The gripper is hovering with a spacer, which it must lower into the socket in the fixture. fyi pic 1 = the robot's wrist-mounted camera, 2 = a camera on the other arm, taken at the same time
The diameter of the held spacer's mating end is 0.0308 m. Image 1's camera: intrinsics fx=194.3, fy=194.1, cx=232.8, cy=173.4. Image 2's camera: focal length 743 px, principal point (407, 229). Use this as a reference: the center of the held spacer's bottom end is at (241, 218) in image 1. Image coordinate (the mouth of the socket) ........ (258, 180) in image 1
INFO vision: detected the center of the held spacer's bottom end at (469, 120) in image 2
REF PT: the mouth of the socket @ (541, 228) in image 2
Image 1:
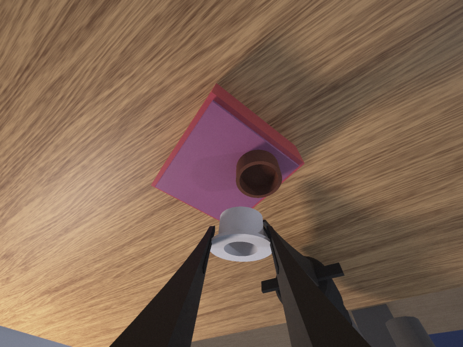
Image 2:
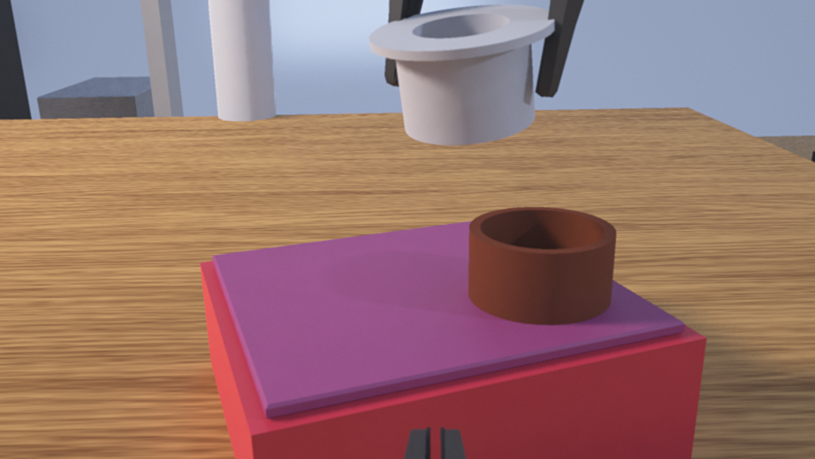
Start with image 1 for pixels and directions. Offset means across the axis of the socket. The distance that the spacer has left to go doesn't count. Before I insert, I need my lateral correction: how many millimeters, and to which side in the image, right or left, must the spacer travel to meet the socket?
15.2 mm, right

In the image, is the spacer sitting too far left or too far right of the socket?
Left

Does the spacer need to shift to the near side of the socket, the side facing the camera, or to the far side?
near

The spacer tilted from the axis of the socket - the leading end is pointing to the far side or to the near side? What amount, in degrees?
10° to the near side

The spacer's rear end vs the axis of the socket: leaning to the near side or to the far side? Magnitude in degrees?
10° to the far side

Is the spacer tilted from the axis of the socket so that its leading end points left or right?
right

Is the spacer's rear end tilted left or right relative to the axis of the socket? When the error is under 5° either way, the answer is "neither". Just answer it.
neither
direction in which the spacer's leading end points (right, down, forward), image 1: [0.04, -0.71, 0.70]
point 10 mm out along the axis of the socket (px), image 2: (543, 190)
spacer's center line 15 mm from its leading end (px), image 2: (463, 58)
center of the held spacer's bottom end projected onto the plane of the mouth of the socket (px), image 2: (467, 233)
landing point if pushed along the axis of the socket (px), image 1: (241, 193)

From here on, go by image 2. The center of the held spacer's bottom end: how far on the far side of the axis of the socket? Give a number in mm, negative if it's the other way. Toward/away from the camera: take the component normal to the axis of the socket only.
-6.3
